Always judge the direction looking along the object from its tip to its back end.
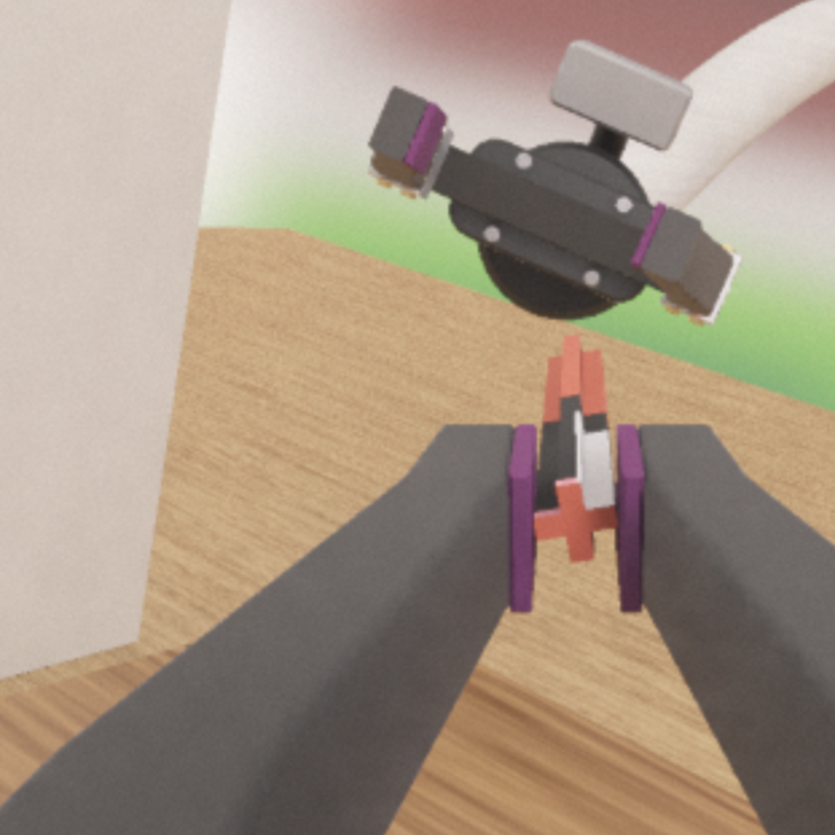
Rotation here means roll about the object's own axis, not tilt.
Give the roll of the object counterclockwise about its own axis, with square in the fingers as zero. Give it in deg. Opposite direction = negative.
-10
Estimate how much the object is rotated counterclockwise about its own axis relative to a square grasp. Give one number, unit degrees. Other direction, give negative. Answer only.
-10
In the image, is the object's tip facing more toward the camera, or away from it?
Away
